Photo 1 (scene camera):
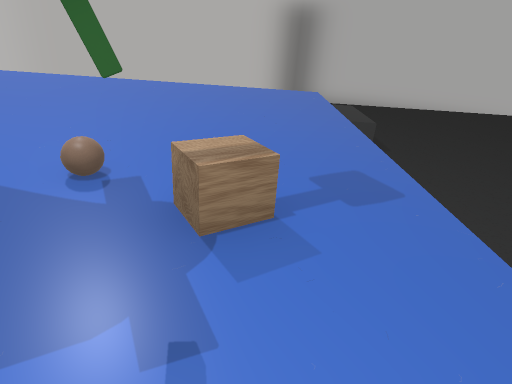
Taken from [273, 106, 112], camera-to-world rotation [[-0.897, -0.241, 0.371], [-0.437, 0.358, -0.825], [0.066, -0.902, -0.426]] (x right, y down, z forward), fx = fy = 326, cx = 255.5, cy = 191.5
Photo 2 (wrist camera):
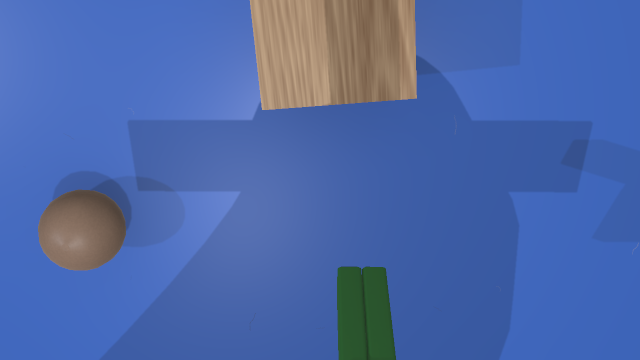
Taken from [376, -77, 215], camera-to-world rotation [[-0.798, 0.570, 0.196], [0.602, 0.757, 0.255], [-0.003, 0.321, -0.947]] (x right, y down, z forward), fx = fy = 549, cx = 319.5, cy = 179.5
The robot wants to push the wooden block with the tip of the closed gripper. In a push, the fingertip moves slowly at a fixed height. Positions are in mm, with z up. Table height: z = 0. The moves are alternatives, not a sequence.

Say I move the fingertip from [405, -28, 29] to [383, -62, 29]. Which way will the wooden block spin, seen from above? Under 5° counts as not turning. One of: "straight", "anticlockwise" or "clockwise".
straight

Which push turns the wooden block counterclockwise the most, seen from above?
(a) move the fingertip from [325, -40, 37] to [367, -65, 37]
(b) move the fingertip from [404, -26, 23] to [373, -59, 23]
(b)

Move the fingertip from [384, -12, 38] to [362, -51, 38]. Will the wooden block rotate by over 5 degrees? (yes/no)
yes

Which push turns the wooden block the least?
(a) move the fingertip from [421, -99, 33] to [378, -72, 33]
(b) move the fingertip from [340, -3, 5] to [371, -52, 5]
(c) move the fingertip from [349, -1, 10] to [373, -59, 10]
(a)

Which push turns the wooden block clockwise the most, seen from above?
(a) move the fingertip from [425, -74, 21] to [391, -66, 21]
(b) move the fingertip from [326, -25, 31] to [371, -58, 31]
(b)
